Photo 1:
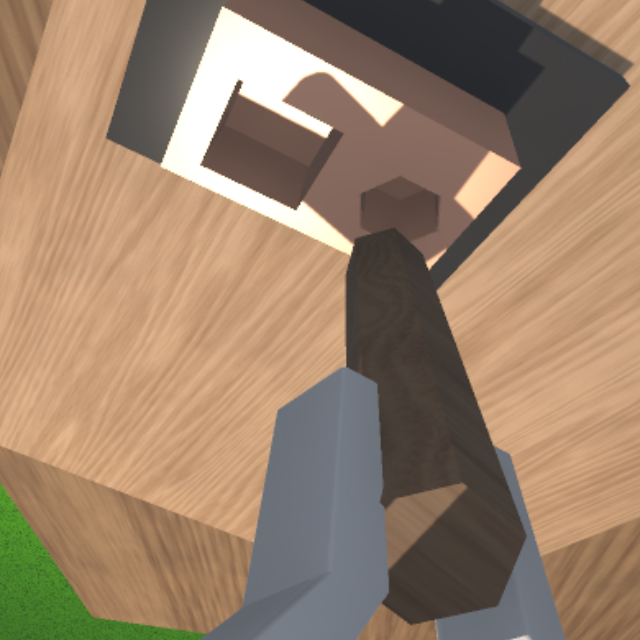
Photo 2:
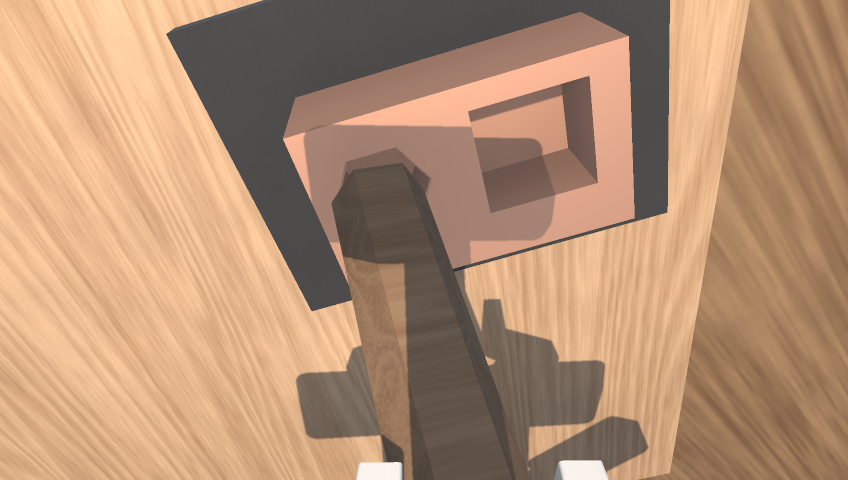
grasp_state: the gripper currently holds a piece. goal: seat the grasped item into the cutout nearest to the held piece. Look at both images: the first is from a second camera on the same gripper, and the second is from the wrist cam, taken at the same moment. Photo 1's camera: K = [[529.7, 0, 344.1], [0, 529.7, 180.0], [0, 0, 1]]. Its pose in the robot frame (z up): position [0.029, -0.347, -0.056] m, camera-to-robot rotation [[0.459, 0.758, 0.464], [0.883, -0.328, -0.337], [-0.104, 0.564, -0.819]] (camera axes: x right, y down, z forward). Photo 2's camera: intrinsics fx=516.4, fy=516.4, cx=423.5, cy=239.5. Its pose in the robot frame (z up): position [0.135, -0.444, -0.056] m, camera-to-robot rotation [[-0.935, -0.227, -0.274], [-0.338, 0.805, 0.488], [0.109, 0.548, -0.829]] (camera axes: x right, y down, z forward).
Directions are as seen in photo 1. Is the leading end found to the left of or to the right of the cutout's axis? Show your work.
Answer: Leading end at (384, 264), cutout at (399, 214)
Gap along the axis ≈ 13.9 mm
Pushed straight in, it lands at (386, 230)
Its miss has a component of 12.5 px left
Scale that way ≈ 3.57 px/mm
Offset = 12.5 / 3.57 = 3.5 mm
Answer: left
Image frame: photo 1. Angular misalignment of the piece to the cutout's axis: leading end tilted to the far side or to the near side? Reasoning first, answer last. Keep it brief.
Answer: If it were straight, the piece would be seen about 43° from end-on
It's seen about 24° from end-on
Its tail end leans 43 - 24 = 19° to the near side, so its leading end points to the far side
Answer: far side
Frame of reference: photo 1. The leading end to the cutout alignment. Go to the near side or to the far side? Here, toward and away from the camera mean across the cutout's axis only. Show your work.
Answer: Photo 1: leading end at (384, 264), cutout at (399, 214)
Photo 2: leading end at (378, 195), cutout at (384, 193)
Let g be the gap along the axis, d the offset away from photo 1's camera, and s the offset to the right in photo 1
s ≈ -3.5 mm
In photo 1 it looks 13.3 mm out along the axis: 0.62 g + 0.79 d + 0.02 s = 13.3
In photo 2 it looks 0.5 mm out along the axis: 0.47 g - 0.66 d + 0.58 s = 0.5
Solving: g = 13.9 mm, d = 6.0 mm
Answer: near side
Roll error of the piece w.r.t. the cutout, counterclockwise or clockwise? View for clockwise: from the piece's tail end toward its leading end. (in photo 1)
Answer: clockwise
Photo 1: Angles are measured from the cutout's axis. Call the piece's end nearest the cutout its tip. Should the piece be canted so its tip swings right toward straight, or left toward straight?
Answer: Right
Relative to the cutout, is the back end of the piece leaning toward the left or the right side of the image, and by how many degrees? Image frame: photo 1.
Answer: Toward the right side, 6 degrees
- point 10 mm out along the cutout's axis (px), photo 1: (398, 237)
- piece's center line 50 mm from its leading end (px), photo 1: (404, 381)
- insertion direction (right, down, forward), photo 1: [0.10, -0.56, 0.82]
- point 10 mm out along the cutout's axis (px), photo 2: (386, 213)
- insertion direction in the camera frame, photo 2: [-0.11, -0.55, 0.83]
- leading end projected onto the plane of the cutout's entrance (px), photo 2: (376, 168)
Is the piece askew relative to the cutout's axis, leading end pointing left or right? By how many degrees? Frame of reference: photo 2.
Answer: left, 9°
